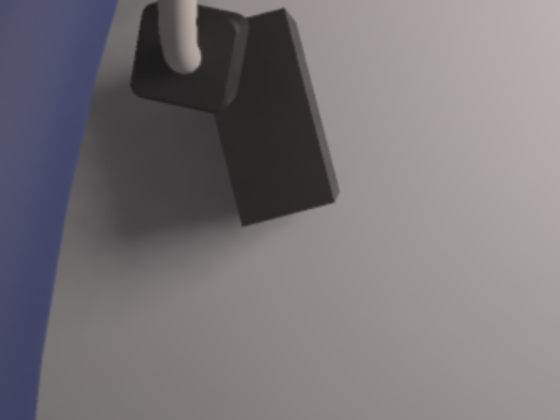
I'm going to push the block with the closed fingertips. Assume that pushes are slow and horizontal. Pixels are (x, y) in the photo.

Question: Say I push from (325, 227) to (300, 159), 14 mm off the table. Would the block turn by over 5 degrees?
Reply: No
